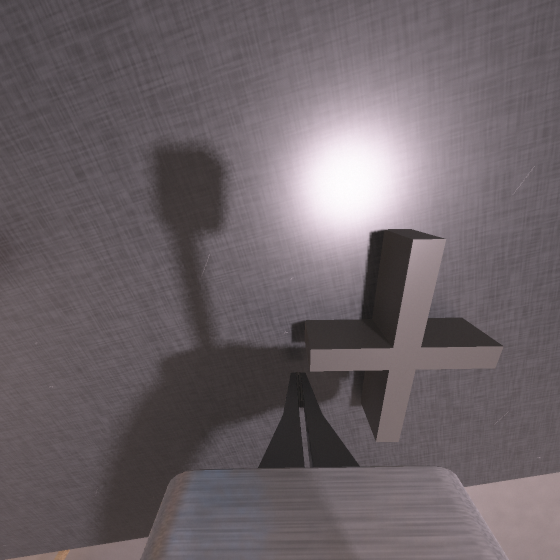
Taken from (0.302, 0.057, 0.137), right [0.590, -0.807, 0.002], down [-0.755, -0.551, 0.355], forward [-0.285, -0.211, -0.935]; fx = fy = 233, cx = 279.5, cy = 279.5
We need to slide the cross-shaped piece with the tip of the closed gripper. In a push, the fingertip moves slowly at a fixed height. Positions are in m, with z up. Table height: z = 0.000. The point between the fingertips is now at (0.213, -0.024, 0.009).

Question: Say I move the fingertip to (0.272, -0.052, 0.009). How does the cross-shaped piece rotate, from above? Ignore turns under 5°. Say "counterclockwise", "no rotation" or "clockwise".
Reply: no rotation

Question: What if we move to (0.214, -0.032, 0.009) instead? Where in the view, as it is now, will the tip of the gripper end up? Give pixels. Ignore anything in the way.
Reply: (308, 380)

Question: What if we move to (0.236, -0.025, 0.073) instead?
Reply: (347, 454)
